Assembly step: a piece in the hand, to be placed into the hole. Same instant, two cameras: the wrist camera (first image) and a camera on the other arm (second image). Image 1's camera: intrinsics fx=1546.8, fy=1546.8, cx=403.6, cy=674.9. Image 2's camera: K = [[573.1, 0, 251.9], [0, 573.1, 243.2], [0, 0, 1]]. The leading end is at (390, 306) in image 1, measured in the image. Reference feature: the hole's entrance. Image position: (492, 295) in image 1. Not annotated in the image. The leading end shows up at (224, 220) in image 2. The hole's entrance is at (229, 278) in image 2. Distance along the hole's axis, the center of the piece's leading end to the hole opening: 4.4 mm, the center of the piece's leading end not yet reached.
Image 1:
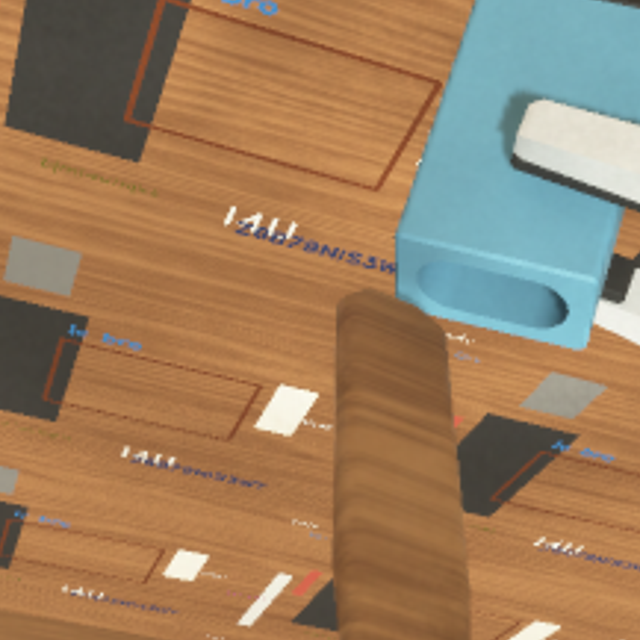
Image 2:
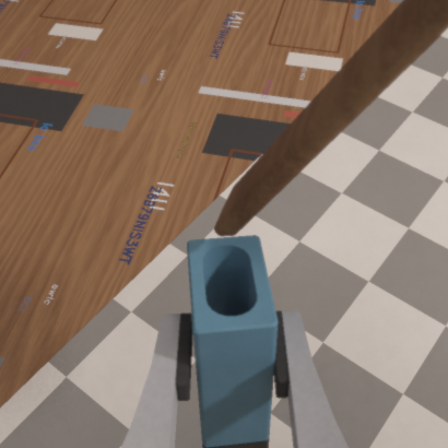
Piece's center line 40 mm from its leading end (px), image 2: (375, 64)

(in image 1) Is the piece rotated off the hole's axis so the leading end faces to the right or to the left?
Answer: Left

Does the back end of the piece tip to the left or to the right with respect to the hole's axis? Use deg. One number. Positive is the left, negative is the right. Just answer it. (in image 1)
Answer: -10.7

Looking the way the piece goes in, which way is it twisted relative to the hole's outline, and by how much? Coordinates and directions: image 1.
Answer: Clockwise, 21.0°
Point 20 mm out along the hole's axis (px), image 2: (227, 183)
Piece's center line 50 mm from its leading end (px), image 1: (402, 594)
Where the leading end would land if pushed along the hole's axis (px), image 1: (402, 273)
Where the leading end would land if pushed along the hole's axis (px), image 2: (224, 239)

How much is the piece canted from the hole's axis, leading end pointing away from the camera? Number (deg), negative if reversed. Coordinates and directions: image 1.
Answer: +31.5

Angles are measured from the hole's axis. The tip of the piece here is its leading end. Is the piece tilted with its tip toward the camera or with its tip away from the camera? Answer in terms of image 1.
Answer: It's tilted 31.5° with its tip away from the camera.

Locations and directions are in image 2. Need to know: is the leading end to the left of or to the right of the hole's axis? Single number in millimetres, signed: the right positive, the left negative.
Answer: -0.7

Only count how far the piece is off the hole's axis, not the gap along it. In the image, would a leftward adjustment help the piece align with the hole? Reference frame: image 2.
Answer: No
